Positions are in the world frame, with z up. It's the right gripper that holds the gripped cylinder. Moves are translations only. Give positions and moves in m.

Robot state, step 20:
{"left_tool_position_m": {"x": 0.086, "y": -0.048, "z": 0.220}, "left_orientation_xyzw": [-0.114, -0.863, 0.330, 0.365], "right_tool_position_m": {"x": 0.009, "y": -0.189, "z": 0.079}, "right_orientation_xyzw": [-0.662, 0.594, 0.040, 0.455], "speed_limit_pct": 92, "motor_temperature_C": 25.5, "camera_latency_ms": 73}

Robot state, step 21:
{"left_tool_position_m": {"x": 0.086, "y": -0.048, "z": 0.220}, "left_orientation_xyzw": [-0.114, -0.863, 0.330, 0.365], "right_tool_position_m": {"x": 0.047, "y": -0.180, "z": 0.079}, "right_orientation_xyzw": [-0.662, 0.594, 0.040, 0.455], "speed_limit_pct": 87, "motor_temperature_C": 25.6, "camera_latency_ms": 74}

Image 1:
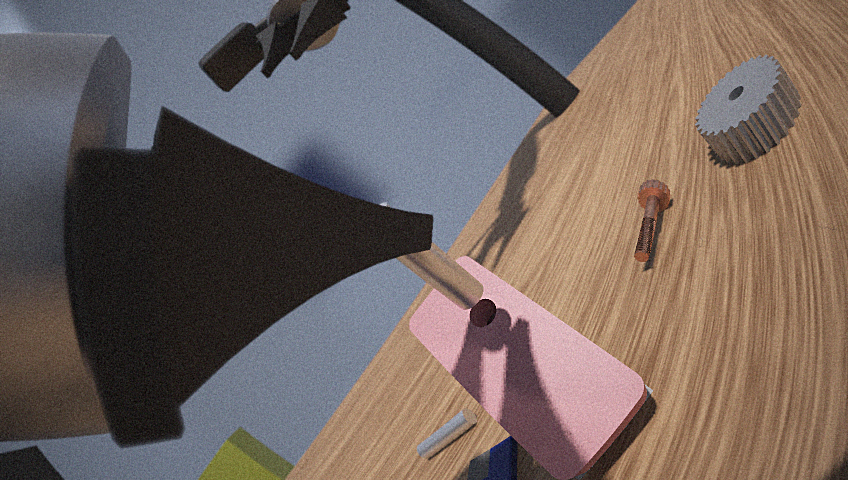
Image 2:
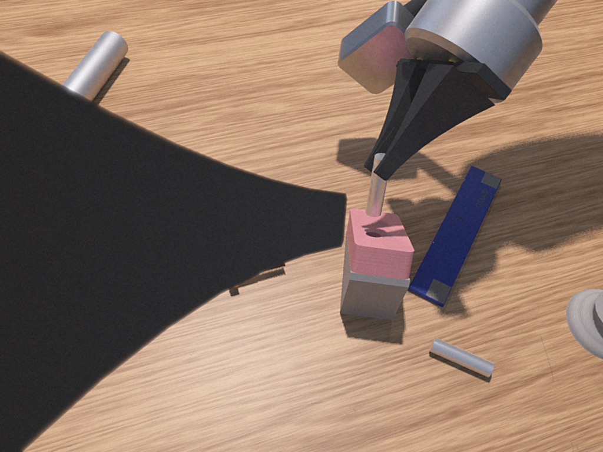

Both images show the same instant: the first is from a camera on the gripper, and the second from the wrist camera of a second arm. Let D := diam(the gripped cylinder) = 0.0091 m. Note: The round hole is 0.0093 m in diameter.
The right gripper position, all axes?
{"x": 0.047, "y": -0.180, "z": 0.079}
